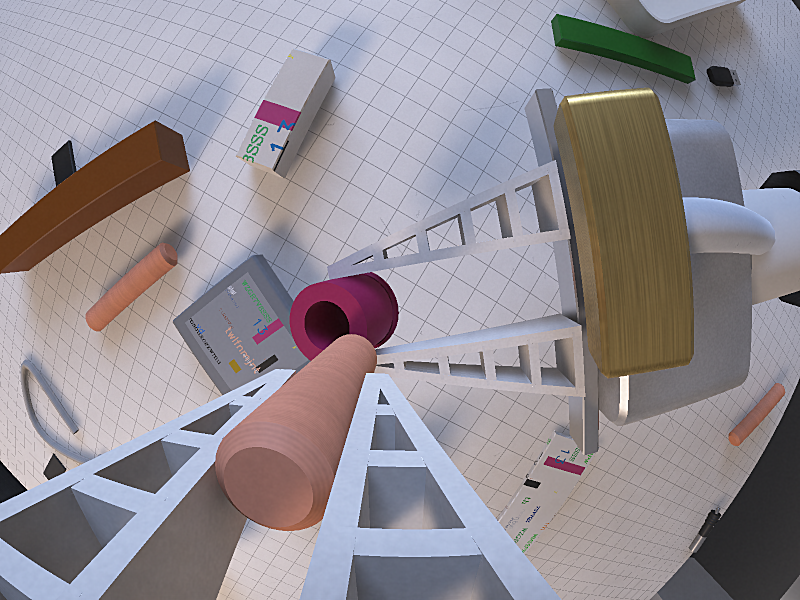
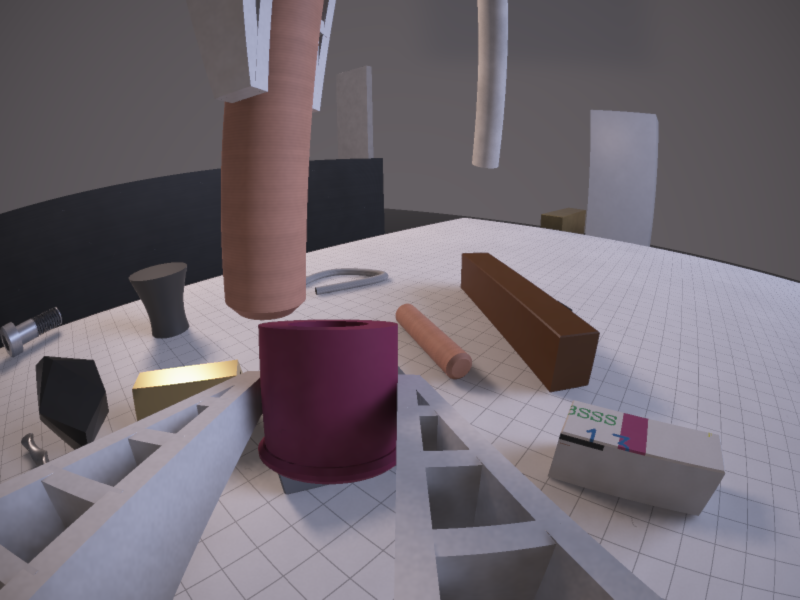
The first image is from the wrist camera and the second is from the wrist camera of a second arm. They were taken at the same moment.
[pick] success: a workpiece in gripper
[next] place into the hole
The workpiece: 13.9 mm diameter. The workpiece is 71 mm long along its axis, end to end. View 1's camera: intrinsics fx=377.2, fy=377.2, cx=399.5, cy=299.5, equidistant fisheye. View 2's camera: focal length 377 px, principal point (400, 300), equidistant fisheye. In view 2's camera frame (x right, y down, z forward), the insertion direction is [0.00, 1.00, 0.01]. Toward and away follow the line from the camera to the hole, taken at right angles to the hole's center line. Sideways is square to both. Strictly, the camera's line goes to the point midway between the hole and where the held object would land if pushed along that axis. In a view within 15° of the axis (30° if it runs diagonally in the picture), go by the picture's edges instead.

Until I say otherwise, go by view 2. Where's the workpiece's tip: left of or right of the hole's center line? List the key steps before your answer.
Tip at (266, 309), hole at (328, 323)
Gap along the axis ≈ 3.0 mm
Pushed straight in, it lands at (266, 326)
Its miss has a component of 61.9 px left
Scale that way ≈ 5.56 px/mm
Offset = 61.9 / 5.56 = 11.1 mm
Answer: Left

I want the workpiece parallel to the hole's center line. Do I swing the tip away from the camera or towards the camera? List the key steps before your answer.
Tip at (266, 309)
50 mm back along its center line: (279, 10)
If it were straight, that would be at (284, 52)
The difference has a component of 52.5 px towards the camera
At about 3.3 px/mm, that's 52.5 / 3.3 = 15.9 mm
Its tail end leans asin(15.9 / 50) = 19° that way, so its tip points away from the camera
Answer: Towards

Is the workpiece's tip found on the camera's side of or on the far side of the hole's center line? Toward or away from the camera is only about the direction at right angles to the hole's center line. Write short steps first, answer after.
View 2: tip at (266, 309), hole at (328, 323)
View 1: tip at (353, 357), hole at (326, 326)
Let g be the gap along the axis, d the offset away from view 2's camera, and s the offset to the right in view 2
s ≈ -11.1 mm
In view 2 it looks 2.5 mm out along the axis: 1.0 g + 0.07 d + 0.01 s = 2.5
In view 1 it looks -2.9 mm out along the axis: 0.53 g + 0.85 d - 0.01 s = -2.9
Solving: g = 3.0 mm, d = -5.4 mm
Answer: Camera's side
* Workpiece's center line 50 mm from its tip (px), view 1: (312, 419)
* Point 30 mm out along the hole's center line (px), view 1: (264, 356)
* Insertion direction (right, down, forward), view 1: [0.30, -0.17, 0.94]
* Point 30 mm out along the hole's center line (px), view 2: (330, 167)
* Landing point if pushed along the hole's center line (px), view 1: (357, 354)

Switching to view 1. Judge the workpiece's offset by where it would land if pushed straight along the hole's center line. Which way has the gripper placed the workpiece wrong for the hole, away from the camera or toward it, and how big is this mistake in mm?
Toward the camera, 4.1 mm.
